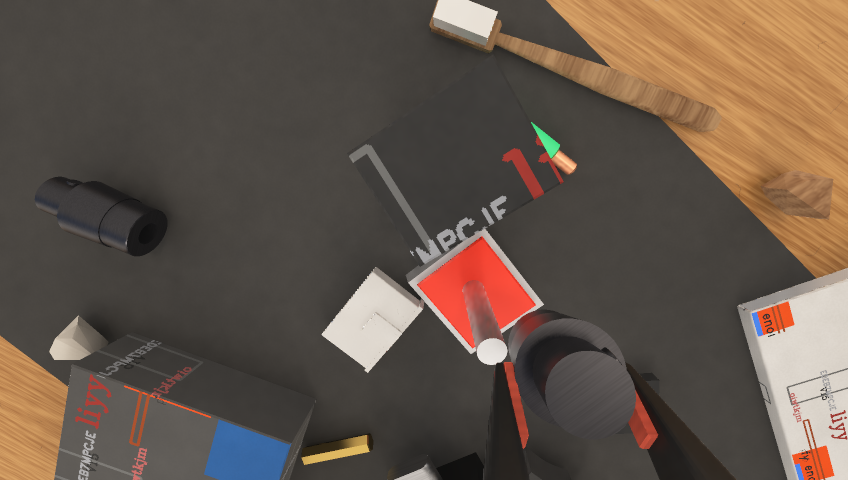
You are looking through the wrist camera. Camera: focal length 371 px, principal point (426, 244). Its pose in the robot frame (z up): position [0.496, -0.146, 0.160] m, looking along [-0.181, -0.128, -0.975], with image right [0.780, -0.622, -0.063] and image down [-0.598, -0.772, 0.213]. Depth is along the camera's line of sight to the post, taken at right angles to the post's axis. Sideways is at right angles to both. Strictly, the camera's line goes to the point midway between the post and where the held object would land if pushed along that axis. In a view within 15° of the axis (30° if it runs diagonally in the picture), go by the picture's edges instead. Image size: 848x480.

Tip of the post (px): (492, 351)
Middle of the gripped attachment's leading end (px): (544, 345)
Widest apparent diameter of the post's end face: 31 px
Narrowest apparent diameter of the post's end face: 26 px
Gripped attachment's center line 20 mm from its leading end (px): (561, 363)
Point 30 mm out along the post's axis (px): (513, 423)
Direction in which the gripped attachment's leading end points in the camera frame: [0.12, 0.05, 0.99]
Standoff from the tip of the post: 5 mm
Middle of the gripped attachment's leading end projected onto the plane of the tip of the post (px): (540, 337)
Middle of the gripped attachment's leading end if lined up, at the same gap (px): (494, 360)
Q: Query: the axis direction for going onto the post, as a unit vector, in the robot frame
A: [0.00, 0.10, -0.99]
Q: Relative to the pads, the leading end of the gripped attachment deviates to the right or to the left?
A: Right
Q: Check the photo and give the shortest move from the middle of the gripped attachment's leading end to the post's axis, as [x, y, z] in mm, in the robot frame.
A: [-14.6, 5.3, 0.5]
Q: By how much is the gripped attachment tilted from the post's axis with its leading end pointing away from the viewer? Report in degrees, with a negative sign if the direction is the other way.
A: 21
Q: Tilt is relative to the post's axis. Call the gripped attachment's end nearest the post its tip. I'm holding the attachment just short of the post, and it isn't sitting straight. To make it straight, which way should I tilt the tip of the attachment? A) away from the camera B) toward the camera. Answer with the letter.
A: B
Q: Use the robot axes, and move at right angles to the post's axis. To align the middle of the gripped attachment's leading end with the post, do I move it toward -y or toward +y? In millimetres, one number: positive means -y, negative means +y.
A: -5
